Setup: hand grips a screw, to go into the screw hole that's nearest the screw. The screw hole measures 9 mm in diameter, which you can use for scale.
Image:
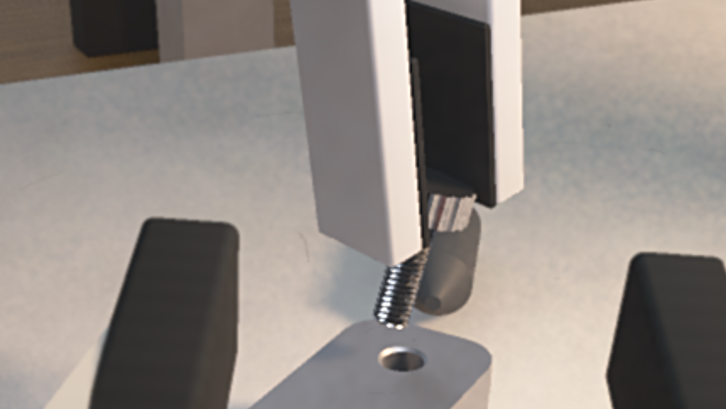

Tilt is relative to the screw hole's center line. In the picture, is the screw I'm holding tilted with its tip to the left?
Yes
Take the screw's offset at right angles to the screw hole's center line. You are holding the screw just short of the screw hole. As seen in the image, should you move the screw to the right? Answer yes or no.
Yes
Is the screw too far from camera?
Yes
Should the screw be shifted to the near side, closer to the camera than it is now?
Yes
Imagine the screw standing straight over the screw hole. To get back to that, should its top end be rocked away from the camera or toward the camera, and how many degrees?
Toward the camera, 5.8 degrees.
